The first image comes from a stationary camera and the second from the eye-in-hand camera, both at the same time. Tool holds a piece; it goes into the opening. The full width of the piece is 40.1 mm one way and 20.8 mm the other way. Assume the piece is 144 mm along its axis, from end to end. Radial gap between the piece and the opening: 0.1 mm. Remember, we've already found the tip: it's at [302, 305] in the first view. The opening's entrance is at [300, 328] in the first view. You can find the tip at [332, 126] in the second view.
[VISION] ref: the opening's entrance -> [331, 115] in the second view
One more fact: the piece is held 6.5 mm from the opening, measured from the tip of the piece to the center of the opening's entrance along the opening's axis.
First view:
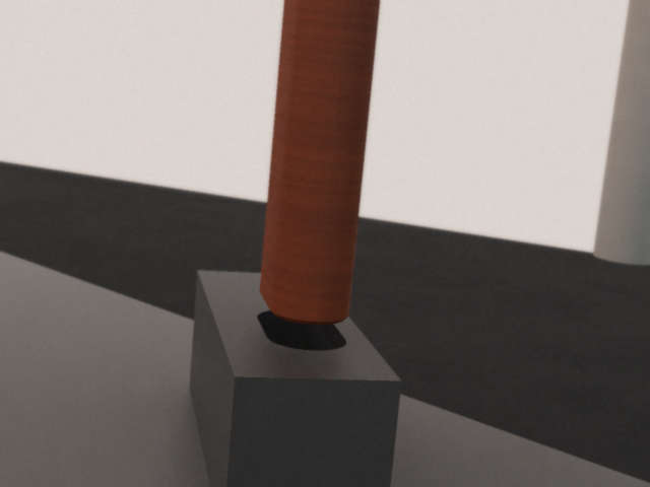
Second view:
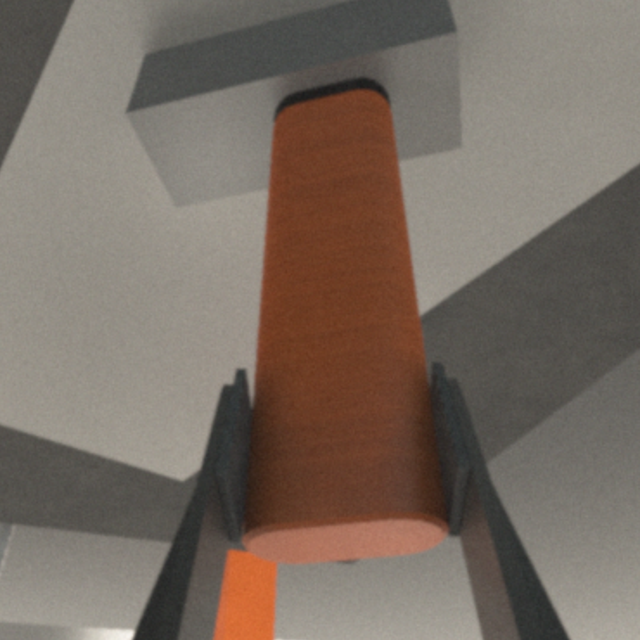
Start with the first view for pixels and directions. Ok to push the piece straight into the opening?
Yes. It's lined up and straight, so guide it straight in.
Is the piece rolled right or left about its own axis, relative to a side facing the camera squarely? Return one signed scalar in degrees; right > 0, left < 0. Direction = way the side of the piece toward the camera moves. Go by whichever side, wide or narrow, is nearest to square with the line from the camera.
11.2
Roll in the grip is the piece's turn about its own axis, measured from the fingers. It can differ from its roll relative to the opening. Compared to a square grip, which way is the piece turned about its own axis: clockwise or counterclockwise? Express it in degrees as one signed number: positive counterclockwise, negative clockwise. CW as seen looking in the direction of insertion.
11.0
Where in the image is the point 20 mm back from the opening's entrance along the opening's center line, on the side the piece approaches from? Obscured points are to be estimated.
[306, 256]
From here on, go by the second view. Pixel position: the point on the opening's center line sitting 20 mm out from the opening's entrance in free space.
[332, 149]
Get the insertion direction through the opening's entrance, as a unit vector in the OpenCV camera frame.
[-0.01, -0.83, 0.56]
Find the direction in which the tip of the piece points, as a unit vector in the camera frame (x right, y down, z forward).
[-0.01, -0.82, 0.57]
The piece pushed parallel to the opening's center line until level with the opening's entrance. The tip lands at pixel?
[331, 115]
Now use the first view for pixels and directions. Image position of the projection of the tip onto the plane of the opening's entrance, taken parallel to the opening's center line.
[300, 328]
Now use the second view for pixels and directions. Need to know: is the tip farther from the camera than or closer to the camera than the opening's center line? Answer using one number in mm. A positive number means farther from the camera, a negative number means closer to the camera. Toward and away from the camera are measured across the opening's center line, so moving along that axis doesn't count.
0
